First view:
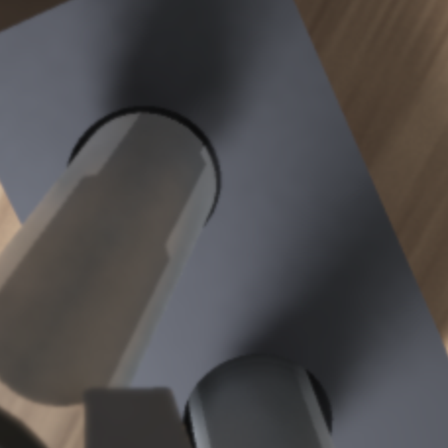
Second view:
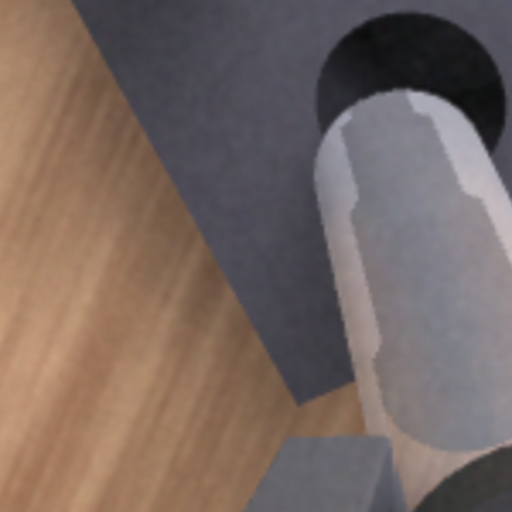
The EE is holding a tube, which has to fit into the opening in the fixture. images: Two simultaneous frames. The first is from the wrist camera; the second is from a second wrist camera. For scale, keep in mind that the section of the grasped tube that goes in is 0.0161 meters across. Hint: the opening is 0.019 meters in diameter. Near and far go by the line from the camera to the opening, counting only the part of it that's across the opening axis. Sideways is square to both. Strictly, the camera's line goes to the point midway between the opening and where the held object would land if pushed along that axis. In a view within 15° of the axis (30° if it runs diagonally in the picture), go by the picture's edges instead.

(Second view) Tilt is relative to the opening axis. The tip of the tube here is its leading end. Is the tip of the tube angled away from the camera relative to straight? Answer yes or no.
yes
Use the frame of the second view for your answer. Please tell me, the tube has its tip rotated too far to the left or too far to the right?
Too far to the left.
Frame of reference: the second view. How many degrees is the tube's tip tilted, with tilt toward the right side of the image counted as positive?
-12°
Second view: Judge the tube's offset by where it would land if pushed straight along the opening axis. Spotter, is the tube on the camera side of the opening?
No
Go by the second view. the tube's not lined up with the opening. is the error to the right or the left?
to the right
